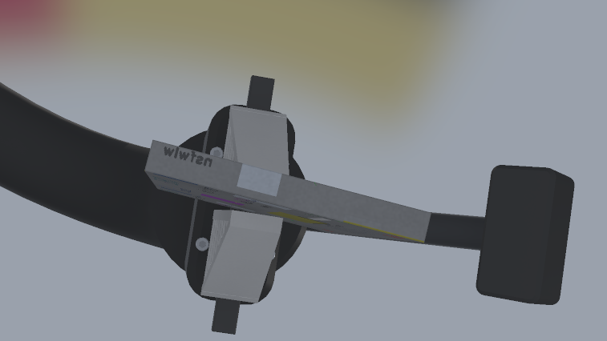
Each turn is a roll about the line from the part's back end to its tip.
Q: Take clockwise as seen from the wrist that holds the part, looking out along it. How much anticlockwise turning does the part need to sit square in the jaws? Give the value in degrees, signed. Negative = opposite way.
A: -5
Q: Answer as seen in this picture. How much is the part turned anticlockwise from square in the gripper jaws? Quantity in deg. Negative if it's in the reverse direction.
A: -5
